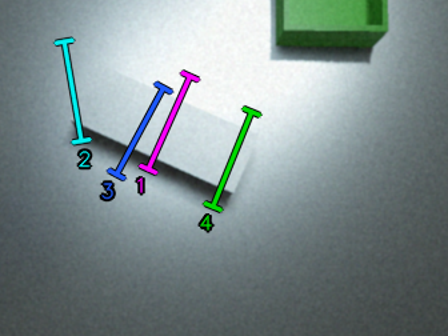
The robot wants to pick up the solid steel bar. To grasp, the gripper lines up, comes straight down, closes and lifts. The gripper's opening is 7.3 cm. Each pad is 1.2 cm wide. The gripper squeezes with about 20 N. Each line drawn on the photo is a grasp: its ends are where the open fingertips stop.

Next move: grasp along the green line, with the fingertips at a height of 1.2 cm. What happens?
It swings in the fingers, since they grip too far from its center of mass.
